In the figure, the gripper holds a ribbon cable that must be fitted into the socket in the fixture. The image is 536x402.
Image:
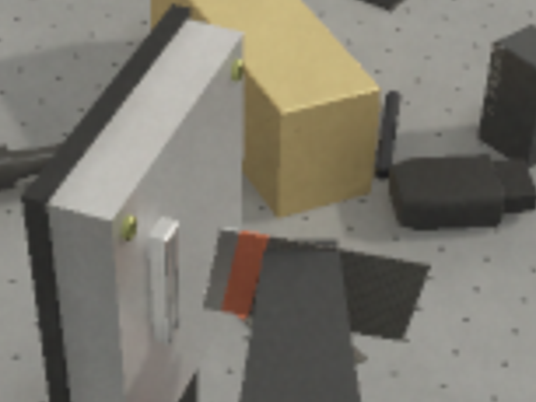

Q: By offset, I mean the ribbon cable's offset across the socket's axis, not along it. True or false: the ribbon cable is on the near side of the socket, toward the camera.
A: False

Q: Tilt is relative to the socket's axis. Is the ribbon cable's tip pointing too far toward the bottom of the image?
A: Yes

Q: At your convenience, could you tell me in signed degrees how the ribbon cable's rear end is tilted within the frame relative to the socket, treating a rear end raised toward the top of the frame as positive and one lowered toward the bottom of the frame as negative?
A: +5.1°

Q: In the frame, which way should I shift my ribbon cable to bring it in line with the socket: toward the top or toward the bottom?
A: bottom

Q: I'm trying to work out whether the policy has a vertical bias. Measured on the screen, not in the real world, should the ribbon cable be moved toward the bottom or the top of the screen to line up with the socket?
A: Bottom

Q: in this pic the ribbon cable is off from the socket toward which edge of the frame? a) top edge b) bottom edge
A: a

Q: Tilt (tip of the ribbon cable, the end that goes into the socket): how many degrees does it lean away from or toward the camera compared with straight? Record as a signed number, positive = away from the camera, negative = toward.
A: -21.0°

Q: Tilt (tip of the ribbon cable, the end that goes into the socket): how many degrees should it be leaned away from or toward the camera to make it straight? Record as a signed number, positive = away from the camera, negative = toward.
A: 21.0°

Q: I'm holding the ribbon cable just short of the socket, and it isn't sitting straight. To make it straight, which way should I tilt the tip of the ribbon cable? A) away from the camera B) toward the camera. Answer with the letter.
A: A
